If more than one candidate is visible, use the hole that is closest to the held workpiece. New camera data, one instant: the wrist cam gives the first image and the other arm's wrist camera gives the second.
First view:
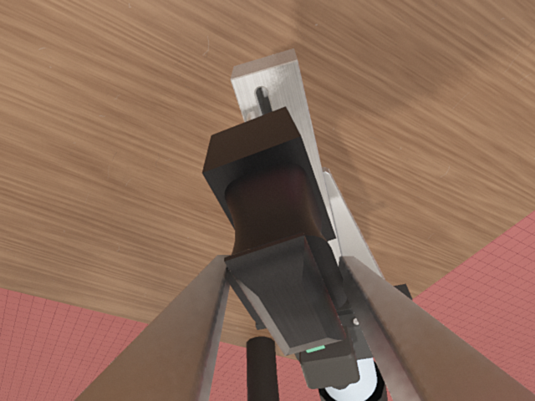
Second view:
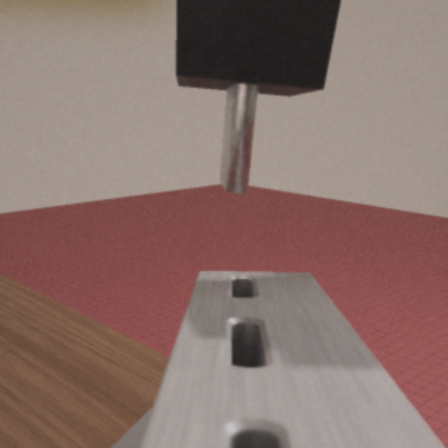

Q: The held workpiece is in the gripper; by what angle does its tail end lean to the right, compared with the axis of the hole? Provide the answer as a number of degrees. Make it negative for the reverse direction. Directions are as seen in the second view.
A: +4
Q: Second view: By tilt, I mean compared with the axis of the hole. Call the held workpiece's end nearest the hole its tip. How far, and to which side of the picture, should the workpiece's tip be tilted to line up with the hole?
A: 4° to the right
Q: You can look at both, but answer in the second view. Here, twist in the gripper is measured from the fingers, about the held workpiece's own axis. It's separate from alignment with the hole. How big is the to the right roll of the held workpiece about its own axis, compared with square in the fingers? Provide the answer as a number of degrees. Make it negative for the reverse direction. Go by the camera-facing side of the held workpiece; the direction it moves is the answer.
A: +21
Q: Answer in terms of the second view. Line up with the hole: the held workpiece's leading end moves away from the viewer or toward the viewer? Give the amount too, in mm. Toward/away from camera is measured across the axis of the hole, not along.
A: 0 mm
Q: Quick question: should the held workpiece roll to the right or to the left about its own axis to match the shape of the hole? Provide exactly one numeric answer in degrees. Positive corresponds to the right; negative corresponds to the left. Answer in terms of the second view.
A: -5
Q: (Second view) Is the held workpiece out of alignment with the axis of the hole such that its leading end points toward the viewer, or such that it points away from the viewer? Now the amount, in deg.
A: 5° away
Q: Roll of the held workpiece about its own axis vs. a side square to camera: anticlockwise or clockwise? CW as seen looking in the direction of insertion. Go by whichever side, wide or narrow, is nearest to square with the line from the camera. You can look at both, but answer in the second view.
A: Anticlockwise
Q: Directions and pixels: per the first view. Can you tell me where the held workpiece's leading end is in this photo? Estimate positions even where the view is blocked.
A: [262, 138]
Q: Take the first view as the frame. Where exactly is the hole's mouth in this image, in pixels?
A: [268, 116]
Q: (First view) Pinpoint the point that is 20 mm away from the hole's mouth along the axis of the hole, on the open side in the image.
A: [268, 132]
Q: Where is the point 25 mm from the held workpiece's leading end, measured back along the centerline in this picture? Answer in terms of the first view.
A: [267, 168]
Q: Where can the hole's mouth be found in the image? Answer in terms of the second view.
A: [242, 285]
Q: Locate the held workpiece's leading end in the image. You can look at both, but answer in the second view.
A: [232, 186]
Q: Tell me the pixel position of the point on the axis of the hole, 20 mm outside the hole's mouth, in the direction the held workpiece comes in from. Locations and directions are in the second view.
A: [244, 206]
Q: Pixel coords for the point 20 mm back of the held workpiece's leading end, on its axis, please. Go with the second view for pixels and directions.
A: [240, 99]
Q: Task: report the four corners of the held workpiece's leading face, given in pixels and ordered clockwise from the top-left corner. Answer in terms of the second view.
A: [219, 179], [237, 181], [248, 194], [226, 192]
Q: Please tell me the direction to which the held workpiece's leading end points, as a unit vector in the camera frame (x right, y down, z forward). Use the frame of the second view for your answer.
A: [-0.08, 0.94, 0.32]
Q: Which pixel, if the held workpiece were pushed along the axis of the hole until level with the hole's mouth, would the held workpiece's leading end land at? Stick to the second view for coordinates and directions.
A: [230, 285]
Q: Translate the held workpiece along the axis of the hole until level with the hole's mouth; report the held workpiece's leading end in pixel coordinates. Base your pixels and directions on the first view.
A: [262, 118]
